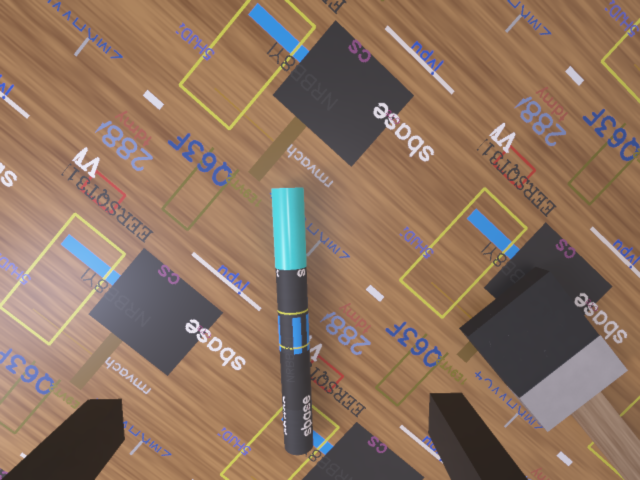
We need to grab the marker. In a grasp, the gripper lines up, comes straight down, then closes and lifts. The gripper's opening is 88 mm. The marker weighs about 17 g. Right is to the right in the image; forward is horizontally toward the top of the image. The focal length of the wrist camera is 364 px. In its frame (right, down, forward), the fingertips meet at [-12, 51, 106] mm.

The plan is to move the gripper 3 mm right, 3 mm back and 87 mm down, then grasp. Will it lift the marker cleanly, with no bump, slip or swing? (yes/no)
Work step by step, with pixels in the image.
Open fingertips: [213, 321] and [380, 319]
Their height above the table: 7 mm
Way in: clear.
The fingers overlap it by 10 mm from their tips.
Width at the pads: 15 mm
Once gripped, the pads press on it head-on.
Weight: about 17 g
Center of mass: [293, 321], 0 mm horizontally from the middle of where it's gripped
The pads can hold that.
Answer: yes
